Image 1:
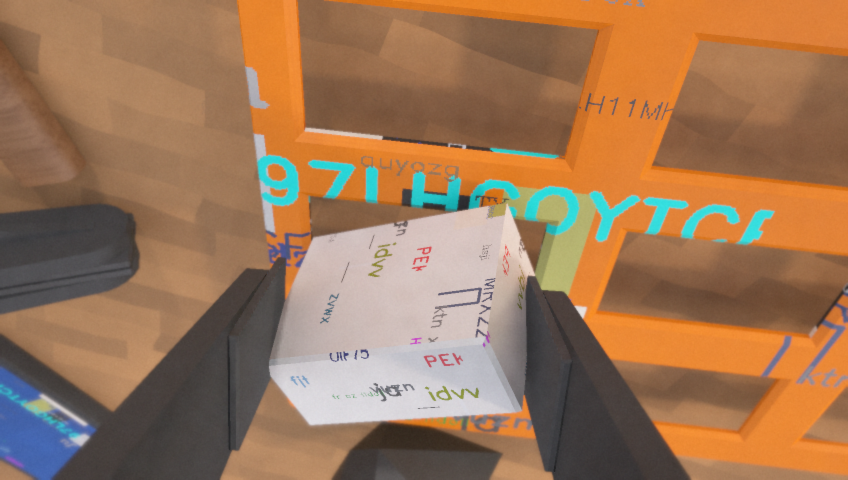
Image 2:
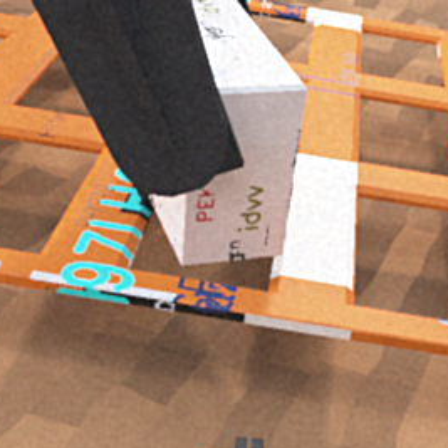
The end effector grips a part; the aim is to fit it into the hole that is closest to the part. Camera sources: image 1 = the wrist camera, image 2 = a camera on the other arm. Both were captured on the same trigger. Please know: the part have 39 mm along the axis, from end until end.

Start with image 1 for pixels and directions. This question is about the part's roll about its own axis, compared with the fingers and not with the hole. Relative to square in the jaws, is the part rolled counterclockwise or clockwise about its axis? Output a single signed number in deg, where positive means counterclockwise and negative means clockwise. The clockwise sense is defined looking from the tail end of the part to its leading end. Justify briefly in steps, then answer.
Across its leading end, its midline runs from [338, 267] to [518, 238]
Square in the fingers, that would run from [328, 236] to [520, 271]
So it's rolled about 26° counterclockwise
Final answer: 26
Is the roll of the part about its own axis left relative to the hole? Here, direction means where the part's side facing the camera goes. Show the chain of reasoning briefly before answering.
Across its leading end, its midline runs from [338, 267] to [518, 238]
Matched to the hole, that would run from [328, 236] to [520, 271]
So it's rolled about 26° left
Final answer: yes
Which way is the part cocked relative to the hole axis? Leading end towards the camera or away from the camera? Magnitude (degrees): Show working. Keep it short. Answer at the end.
If it were straight, the part would be seen about 45° from end-on
It's seen about 45° from end-on
Its tail end leans 45 - 45 = 0°
Final answer: 0 degrees
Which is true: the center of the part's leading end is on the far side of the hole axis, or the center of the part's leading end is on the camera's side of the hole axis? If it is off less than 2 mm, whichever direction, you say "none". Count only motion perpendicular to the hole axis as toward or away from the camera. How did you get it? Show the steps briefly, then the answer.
Image 1: leading end at [423, 253], hole at [423, 257]
Image 2: leading end at [199, 202], hole at [216, 215]
Let g be the gap along the axis, d the offset away from image 1's camera, and s the offset to the right in image 1
s ≈ -0.1 mm
In image 1 it looks -1.0 mm out along the axis: 0.71 g + 0.7 d = -1.0
In image 2 it looks -4.0 mm across the axis (right is positive): 0.99 d + 0.11 s = -4.0
Solving: g = 2.6 mm, d = -4.0 mm
Final answer: camera's side
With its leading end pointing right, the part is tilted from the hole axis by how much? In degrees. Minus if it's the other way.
5
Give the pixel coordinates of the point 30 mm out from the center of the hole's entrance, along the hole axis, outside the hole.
[410, 358]
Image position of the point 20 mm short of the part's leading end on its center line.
[406, 317]
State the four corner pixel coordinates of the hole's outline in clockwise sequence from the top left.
[307, 199], [548, 226], [526, 309], [312, 285]
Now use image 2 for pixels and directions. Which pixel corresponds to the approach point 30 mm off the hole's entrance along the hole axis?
[230, 85]
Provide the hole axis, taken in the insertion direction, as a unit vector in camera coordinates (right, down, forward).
[-0.13, 0.78, 0.62]
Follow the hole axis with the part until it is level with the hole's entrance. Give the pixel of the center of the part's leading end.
[198, 212]
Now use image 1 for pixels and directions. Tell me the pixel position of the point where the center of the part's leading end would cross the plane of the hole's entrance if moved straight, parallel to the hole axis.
[424, 246]
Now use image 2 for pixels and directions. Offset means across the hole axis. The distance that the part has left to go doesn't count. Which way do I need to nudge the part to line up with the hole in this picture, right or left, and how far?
Right, 4.0 mm
